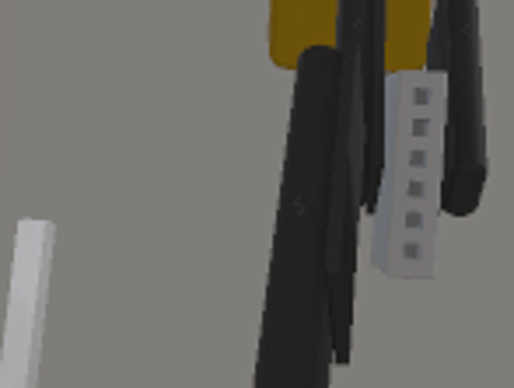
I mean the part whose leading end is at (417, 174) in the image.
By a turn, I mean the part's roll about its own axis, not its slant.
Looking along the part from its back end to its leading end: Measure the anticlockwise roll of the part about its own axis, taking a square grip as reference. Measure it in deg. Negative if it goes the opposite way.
0
